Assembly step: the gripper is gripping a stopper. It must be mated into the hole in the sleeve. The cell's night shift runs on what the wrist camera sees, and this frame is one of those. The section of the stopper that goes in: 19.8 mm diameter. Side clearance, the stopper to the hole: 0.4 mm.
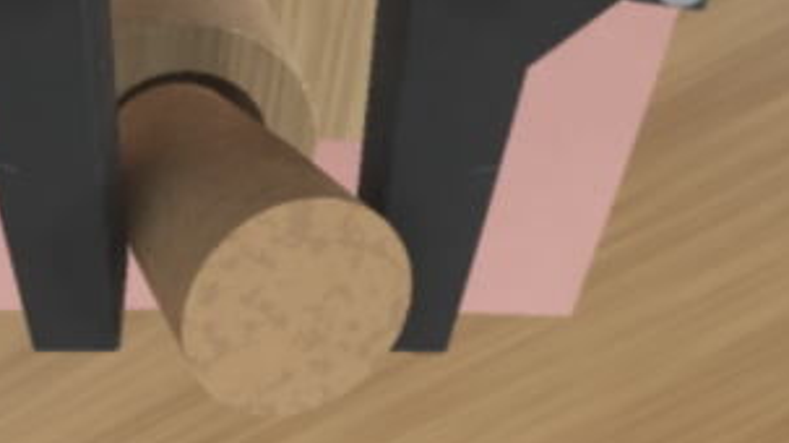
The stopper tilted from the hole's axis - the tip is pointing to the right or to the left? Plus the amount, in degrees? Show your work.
Tip at (173, 156)
30 mm back along its center line: (268, 271)
If it were straight, that would be at (204, 315)
The difference has a component of 71.1 px to the right
At about 11.01 px/mm, that's 71.1 / 11.01 = 6.5 mm
Its rear end leans asin(6.5 / 30) = 13° that way, so its tip points to the left
Answer: 13 degrees left
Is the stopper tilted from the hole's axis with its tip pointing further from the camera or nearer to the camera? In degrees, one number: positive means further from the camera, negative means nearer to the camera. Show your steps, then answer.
Tip at (173, 156)
30 mm back along its center line: (268, 271)
If it were straight, that would be at (204, 315)
The difference has a component of 25.1 px nearer to the camera
At about 8.7 px/mm, that's 25.1 / 8.7 = 2.9 mm
Its rear end leans asin(2.9 / 30) = 6° that way, so its tip points further from the camera
Answer: 6
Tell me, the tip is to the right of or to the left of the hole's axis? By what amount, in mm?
1.2 mm left
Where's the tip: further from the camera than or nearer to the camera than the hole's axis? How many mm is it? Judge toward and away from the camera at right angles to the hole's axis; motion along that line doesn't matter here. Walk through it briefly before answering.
Tip at (173, 156), hole at (182, 149)
Gap along the axis ≈ 4.2 mm
Pushed straight in, it lands at (169, 139)
Its miss has a component of 12.3 px nearer to the camera
Scale that way ≈ 7.33 px/mm
Offset = 12.3 / 7.33 = 1.7 mm
Answer: 1.7 mm nearer
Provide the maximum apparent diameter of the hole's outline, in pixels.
174
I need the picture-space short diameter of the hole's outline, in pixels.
149
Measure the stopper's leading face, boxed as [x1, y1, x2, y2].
[98, 83, 245, 226]
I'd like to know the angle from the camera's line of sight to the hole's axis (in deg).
29
